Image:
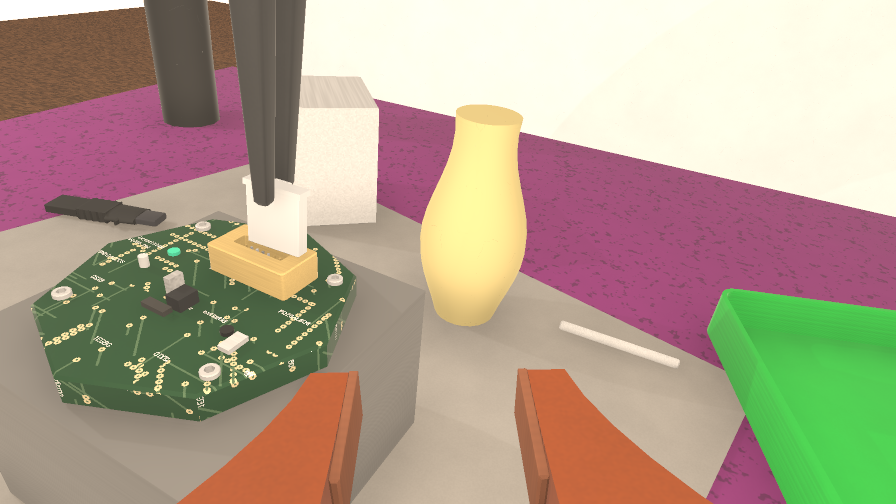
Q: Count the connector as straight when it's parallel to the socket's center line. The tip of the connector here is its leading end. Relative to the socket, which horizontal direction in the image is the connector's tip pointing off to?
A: Left

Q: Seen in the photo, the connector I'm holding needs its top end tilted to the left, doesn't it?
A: Yes

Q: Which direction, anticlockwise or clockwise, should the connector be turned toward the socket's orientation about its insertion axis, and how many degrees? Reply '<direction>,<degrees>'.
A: clockwise,5

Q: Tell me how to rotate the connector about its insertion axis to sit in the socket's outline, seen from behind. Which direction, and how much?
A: Clockwise, 5 degrees

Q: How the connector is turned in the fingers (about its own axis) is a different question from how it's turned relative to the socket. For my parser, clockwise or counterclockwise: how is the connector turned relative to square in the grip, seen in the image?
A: clockwise

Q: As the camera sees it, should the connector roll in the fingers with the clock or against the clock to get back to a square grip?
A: against the clock

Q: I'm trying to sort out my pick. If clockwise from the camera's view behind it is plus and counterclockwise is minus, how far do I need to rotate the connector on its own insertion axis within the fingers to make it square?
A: -12°

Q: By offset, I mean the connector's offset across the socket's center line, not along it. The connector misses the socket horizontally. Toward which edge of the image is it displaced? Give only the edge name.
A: right

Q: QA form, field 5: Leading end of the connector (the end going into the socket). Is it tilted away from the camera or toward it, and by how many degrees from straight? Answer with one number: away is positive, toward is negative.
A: -2°

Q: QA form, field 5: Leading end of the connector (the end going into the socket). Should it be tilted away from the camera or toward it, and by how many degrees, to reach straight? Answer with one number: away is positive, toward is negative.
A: 2°

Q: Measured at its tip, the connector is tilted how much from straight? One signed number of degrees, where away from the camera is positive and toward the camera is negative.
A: -2°
